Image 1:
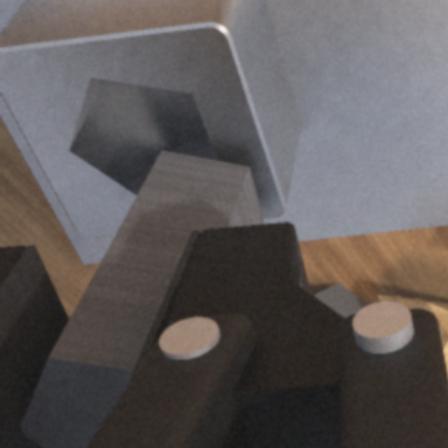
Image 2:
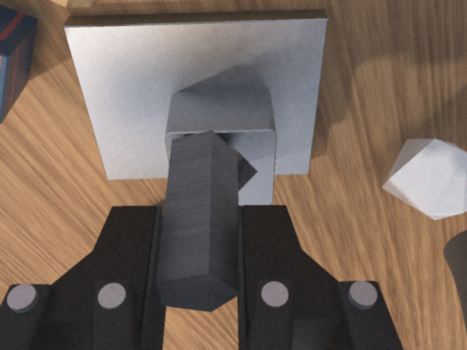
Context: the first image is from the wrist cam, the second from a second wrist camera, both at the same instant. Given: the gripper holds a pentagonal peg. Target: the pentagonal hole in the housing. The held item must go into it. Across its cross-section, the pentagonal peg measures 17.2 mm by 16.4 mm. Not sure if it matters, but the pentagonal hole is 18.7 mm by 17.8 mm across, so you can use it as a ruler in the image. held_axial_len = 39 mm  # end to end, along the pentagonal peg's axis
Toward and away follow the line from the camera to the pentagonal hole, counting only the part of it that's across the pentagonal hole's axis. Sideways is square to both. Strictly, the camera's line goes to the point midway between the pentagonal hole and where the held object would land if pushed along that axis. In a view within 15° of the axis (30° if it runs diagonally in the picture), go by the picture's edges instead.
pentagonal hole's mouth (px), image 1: (145, 141)
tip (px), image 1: (203, 208)
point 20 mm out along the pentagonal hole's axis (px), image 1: (101, 247)
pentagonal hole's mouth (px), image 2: (222, 172)
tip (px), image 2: (202, 154)
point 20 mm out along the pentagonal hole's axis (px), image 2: (222, 227)
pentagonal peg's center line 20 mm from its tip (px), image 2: (199, 217)
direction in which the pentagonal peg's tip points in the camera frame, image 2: [-0.02, -0.75, 0.66]
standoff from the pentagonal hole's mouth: 3 mm
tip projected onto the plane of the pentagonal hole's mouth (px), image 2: (202, 147)
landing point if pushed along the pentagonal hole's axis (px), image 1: (207, 195)
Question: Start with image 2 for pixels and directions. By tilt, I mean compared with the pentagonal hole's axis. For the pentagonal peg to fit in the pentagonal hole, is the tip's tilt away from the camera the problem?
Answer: No
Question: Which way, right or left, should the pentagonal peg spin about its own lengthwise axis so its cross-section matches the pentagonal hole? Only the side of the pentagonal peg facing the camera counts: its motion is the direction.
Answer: left
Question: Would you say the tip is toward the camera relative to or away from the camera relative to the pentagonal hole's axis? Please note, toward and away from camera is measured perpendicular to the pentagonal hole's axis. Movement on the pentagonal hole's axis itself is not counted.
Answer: toward
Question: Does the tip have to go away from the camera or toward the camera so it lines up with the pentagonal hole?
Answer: away
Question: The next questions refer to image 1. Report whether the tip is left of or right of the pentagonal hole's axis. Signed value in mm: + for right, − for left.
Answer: +9
